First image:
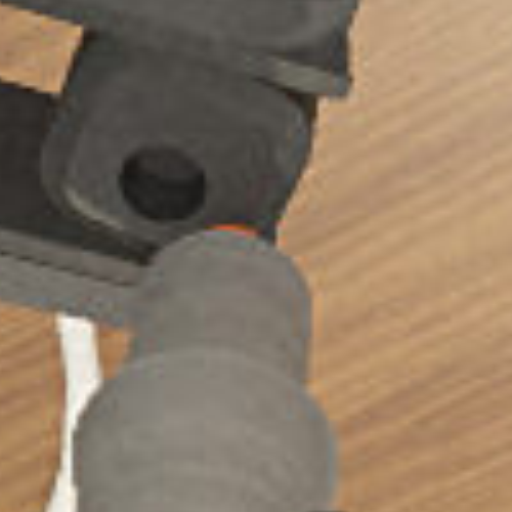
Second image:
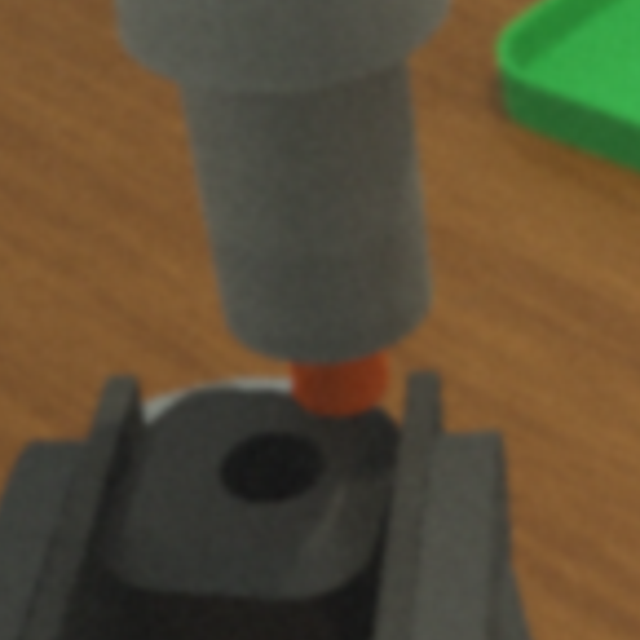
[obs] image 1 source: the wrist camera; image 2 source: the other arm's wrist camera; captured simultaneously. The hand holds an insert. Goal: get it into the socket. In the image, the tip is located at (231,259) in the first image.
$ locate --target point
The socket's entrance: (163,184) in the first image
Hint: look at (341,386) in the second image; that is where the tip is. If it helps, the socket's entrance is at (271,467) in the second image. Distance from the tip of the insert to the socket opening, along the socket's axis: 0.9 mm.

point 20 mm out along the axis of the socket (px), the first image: (128,330)
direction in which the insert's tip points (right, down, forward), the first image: [-0.06, -0.65, 0.76]
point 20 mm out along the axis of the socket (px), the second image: (214,188)
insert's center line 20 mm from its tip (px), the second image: (298,99)
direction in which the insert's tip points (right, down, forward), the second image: [0.02, 0.73, 0.69]
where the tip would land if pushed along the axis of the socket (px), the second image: (343,396)
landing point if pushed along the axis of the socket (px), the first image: (232,253)
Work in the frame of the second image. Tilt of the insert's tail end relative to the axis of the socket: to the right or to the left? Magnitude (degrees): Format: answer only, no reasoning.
right, 1 degree
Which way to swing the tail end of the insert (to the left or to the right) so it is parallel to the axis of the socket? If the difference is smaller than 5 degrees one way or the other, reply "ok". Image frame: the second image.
ok
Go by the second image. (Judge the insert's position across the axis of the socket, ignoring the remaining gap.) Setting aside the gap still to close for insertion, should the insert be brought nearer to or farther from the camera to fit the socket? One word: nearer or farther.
nearer
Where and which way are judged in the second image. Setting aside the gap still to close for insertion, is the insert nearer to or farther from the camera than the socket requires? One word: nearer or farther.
farther
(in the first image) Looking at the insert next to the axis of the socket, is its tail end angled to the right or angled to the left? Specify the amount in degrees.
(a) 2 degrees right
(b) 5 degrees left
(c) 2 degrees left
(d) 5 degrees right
a
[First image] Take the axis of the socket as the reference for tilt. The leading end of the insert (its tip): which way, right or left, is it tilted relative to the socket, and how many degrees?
Left, 2°
